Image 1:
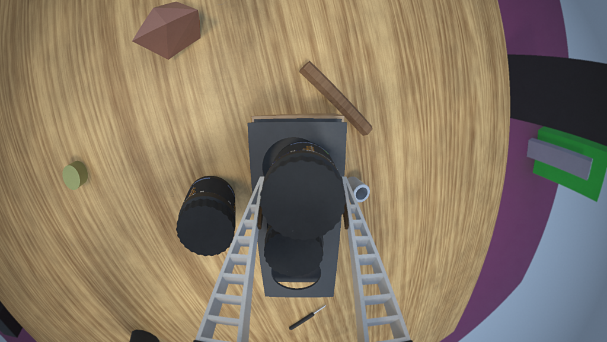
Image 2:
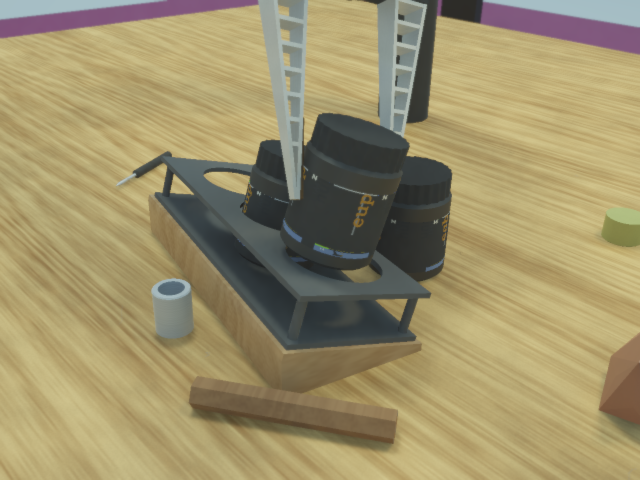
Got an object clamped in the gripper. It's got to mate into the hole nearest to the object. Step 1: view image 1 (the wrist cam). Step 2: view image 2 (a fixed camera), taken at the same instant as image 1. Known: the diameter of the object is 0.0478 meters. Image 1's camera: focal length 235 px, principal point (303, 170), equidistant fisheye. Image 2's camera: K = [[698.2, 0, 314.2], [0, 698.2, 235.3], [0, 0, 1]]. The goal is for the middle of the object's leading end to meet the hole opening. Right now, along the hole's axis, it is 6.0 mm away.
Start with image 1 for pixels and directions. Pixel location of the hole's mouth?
(293, 168)
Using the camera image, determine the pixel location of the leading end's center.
(303, 171)
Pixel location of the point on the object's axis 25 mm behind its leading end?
(303, 181)
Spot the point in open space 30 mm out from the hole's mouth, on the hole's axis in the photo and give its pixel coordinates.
(292, 182)
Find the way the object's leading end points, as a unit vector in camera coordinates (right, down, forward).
[0.00, -0.26, 0.97]
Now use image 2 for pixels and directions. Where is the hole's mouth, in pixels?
(334, 259)
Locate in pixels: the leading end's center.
(324, 248)
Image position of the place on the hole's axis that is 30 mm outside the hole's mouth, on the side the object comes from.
(350, 205)
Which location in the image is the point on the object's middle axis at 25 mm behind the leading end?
(339, 203)
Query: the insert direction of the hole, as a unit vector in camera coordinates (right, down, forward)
[-0.25, 0.91, 0.33]
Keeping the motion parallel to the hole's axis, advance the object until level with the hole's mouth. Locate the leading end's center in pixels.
(321, 259)
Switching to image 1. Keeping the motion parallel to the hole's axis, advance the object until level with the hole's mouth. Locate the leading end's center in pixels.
(303, 168)
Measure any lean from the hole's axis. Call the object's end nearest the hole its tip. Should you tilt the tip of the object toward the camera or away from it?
toward
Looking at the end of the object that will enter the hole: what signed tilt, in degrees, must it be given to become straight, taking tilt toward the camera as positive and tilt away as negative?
4°
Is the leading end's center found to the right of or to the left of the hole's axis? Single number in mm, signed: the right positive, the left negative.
7.6
